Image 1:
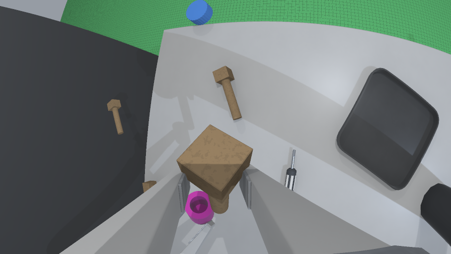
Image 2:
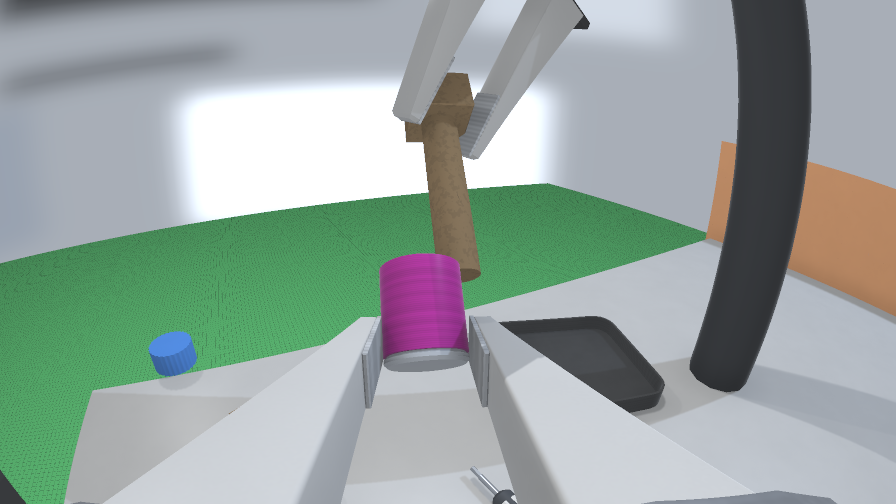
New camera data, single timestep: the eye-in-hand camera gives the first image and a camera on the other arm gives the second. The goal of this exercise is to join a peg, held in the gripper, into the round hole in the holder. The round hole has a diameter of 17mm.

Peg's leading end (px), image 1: [219, 205]
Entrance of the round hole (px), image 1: [198, 204]
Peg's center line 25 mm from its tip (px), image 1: [218, 197]
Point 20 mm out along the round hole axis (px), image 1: [196, 198]
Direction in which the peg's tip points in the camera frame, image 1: [0.00, 0.59, 0.81]
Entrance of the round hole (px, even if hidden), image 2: [419, 269]
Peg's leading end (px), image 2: [459, 276]
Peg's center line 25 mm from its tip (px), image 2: [451, 216]
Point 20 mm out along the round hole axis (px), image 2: [415, 218]
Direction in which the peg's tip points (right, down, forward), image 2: [0.11, 0.92, -0.36]
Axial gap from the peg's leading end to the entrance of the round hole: 1.3 mm
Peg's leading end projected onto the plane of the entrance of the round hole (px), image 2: [459, 279]
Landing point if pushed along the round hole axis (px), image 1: [219, 205]
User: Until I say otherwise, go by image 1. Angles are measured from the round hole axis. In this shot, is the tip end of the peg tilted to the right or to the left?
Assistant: It's tilted to the right.
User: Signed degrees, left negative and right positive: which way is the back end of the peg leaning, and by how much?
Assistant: -2°
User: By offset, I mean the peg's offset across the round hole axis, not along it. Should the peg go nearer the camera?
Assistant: No
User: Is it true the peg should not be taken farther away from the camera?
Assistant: No
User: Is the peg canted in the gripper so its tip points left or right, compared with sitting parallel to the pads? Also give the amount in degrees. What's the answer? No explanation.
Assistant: Right, 2°
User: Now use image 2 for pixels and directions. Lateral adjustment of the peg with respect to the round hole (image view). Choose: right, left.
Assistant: Left
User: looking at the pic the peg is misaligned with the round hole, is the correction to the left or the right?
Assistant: to the left
